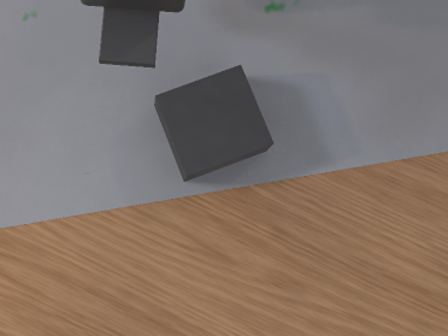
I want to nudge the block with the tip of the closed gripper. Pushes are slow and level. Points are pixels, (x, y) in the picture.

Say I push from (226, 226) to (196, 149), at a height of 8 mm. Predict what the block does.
It slides, and turns clockwise by about 30° (seen from above).
